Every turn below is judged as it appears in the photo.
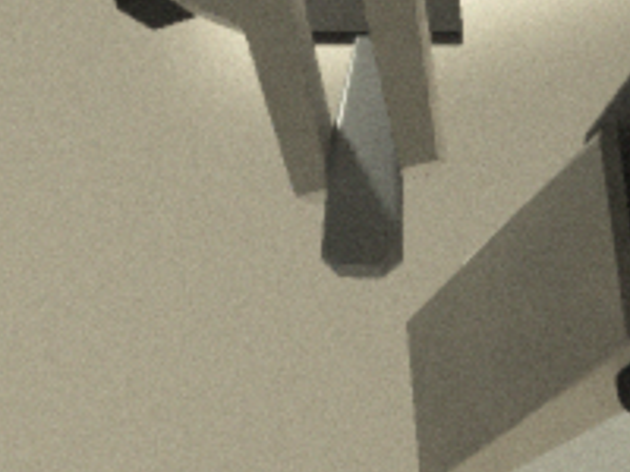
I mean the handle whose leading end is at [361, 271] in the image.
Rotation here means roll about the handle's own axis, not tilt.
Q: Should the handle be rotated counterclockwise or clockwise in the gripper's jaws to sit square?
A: counterclockwise
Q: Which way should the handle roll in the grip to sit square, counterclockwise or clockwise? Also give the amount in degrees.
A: counterclockwise, 18°
